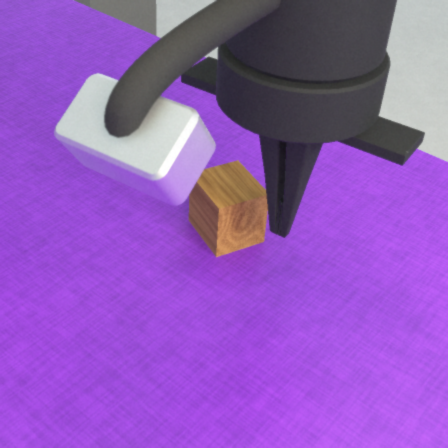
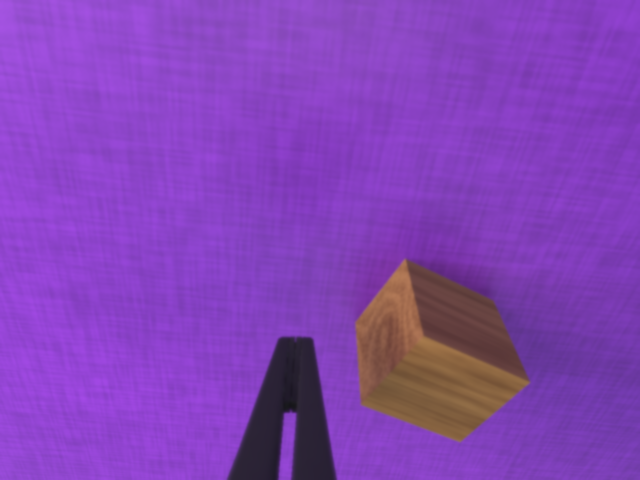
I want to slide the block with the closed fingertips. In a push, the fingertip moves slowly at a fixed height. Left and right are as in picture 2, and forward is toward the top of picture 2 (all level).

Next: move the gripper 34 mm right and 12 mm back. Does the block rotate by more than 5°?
No.

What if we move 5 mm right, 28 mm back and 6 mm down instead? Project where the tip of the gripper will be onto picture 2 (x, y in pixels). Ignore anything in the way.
(312, 390)
